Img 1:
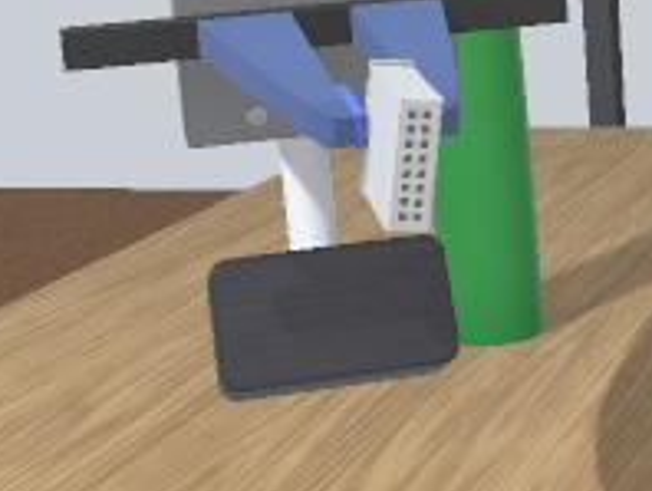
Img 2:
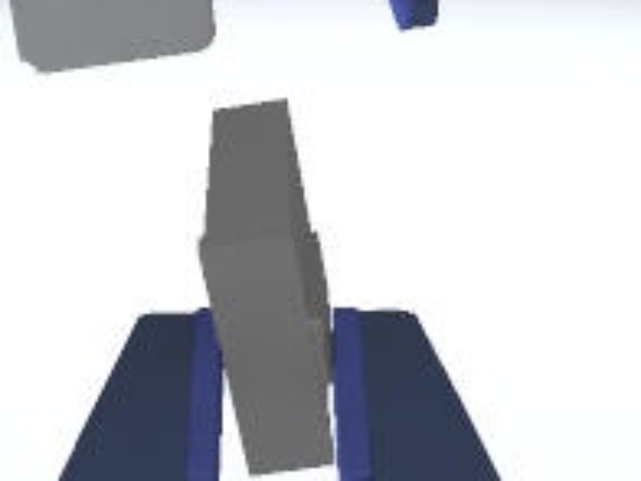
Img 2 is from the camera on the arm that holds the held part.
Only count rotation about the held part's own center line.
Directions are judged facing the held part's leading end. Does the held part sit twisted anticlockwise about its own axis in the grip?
no
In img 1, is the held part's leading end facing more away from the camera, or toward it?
toward
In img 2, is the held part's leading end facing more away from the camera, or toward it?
away
